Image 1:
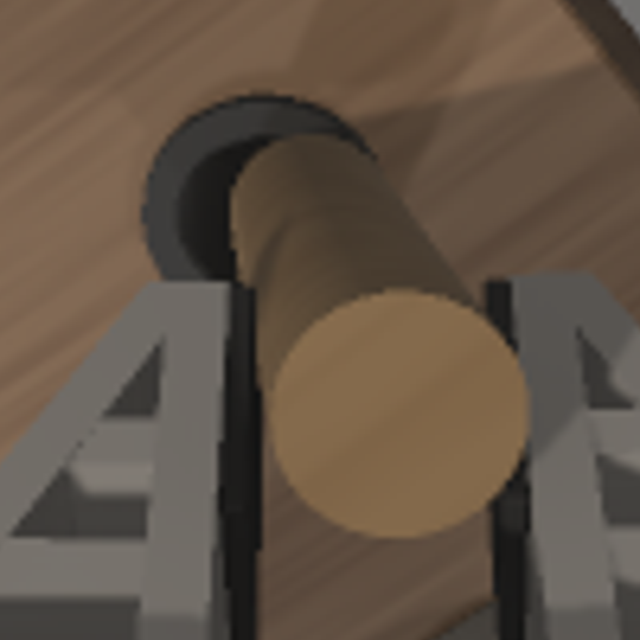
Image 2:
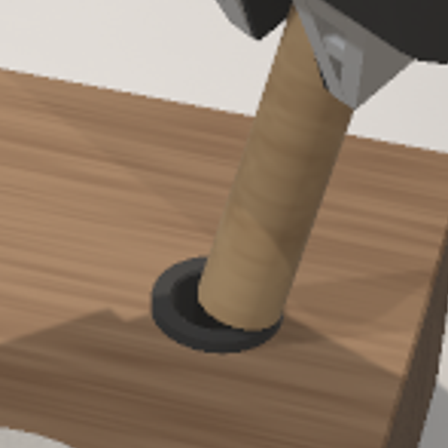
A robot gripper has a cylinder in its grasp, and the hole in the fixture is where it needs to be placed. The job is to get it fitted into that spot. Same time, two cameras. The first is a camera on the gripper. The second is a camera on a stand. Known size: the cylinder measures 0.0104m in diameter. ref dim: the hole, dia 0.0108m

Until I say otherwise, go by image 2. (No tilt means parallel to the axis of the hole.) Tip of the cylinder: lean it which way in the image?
Right
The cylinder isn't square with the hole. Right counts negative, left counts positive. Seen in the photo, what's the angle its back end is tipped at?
-11°
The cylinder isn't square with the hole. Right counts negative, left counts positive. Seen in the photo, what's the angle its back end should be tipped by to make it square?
11°
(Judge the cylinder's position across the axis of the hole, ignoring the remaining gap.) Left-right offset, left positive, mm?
-3 mm
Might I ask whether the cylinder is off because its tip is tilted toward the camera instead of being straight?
Yes
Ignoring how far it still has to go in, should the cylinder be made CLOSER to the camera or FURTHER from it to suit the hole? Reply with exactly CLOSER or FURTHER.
FURTHER
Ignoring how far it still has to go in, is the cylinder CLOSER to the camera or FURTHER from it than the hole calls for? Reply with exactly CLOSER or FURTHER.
CLOSER
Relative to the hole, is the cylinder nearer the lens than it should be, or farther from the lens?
Nearer
